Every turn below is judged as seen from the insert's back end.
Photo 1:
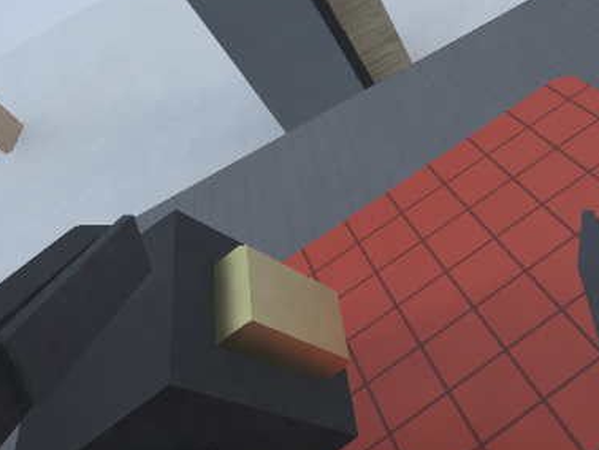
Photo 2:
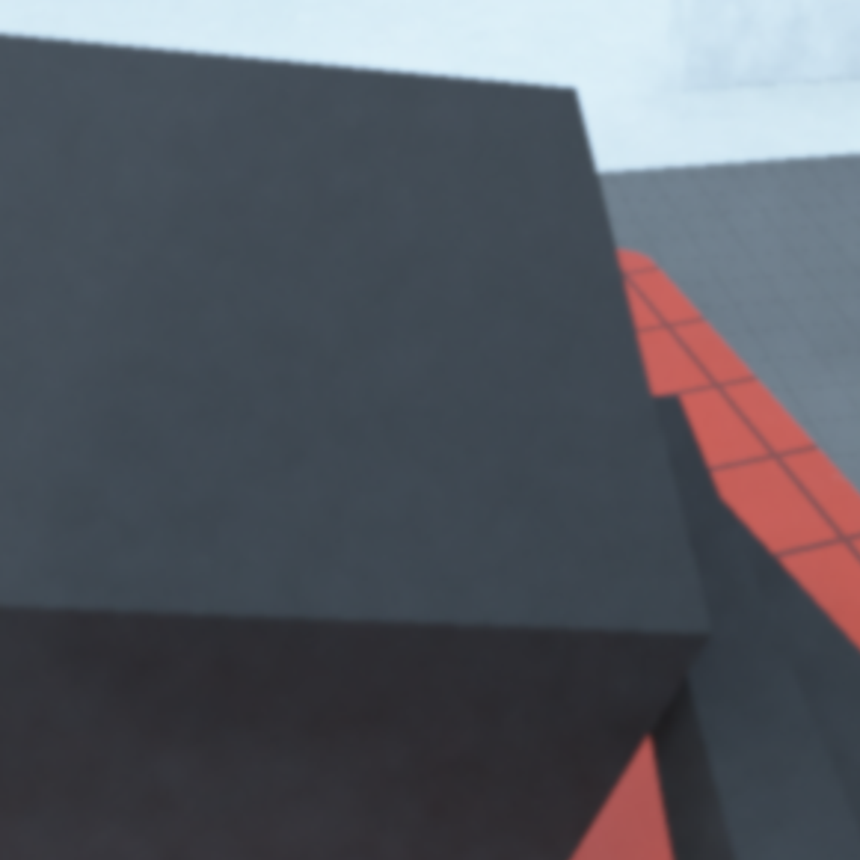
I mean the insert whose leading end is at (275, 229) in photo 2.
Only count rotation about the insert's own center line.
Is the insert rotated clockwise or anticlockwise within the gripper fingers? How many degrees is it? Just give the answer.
clockwise, 7°
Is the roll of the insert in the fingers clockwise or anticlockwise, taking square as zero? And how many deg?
clockwise, 7°
